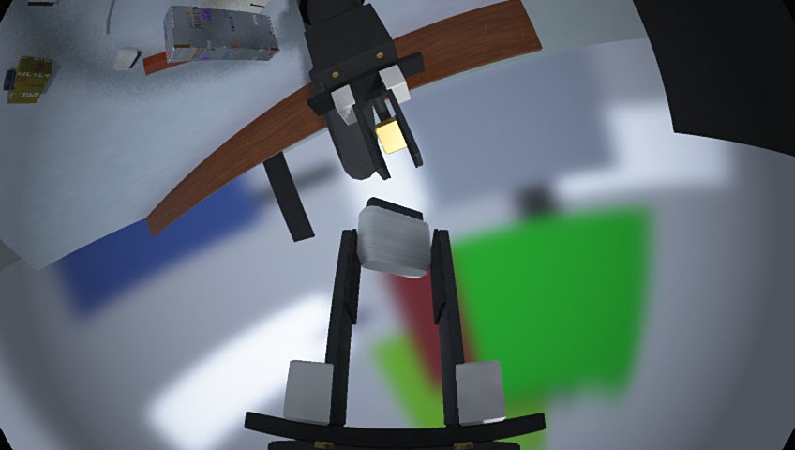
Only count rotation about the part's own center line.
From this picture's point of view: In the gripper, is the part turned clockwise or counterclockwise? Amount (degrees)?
Clockwise, 30.2 degrees
